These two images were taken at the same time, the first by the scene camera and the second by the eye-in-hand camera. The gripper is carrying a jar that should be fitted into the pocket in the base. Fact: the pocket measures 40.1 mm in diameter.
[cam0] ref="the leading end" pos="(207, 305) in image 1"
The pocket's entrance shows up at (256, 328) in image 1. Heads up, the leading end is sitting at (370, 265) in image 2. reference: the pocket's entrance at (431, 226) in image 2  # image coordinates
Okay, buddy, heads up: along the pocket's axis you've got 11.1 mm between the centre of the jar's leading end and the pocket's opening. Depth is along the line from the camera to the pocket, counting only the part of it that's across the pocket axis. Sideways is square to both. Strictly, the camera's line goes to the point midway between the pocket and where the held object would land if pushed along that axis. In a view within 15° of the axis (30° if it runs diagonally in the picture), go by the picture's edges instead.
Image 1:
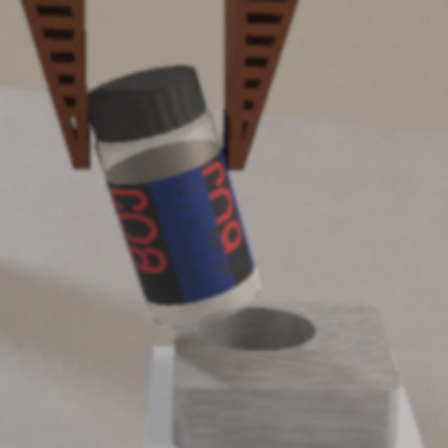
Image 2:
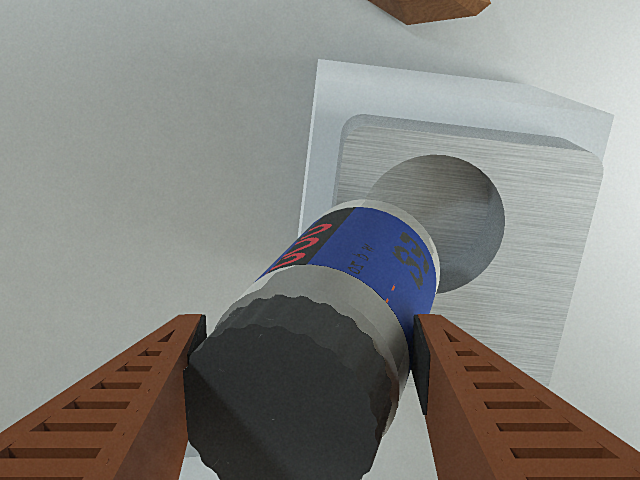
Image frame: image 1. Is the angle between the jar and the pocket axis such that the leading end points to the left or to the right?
right
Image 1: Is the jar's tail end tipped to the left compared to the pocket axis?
yes
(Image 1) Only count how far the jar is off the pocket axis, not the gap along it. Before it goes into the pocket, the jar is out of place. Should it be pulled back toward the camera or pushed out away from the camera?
Pushed out
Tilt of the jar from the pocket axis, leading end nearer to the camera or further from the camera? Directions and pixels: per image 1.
further
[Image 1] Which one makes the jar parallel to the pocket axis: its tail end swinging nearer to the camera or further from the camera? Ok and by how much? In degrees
3° further
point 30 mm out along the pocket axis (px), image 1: (259, 242)
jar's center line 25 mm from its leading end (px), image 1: (185, 234)
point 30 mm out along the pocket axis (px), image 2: (452, 265)
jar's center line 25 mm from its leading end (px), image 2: (346, 302)
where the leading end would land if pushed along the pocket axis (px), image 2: (367, 250)
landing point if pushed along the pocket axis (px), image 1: (206, 337)
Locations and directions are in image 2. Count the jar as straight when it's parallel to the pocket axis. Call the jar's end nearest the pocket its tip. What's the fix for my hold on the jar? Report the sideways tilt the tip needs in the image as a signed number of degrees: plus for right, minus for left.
-16°
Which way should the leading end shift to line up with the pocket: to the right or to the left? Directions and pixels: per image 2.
right
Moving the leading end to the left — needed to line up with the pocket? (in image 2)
no
